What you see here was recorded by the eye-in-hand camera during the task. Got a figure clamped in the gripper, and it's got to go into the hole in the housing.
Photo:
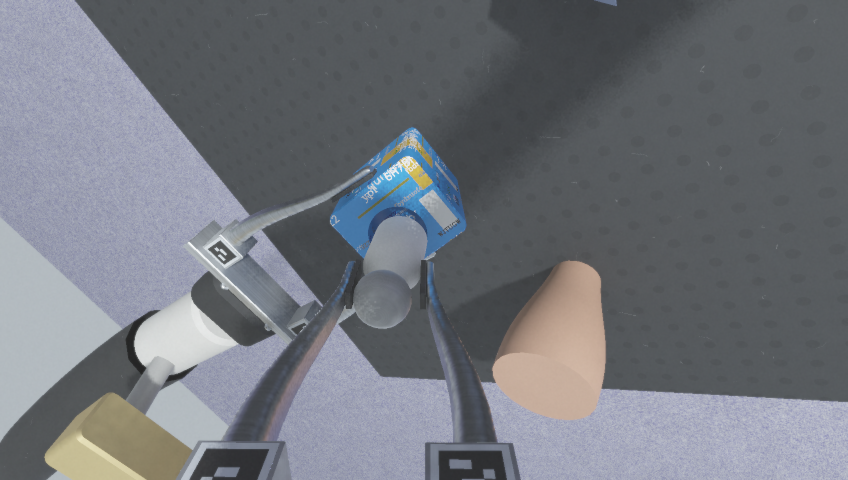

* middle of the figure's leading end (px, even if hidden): (401, 239)
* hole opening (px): (397, 234)
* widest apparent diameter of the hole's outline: 59 px
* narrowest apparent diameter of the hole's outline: 54 px
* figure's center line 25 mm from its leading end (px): (391, 270)
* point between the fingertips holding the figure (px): (391, 266)
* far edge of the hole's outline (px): (394, 260)
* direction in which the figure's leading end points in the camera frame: [0.11, -0.48, 0.87]
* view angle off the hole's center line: 24.5°
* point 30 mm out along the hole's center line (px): (393, 266)
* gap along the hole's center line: 5.5 mm
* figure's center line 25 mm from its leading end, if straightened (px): (397, 266)
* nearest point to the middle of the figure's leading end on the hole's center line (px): (396, 239)
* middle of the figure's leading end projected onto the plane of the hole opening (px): (401, 234)
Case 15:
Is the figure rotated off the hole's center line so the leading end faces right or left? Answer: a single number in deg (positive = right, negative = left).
5.2
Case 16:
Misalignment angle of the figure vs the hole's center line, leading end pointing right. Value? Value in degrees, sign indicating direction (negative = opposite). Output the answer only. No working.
5.2
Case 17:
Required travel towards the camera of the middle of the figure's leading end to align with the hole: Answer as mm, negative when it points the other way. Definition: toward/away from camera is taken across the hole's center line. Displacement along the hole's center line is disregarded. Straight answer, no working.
-0.5
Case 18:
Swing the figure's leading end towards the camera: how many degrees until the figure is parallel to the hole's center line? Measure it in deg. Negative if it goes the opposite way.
-5.1
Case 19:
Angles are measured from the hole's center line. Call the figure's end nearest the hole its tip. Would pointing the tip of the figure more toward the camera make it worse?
Yes
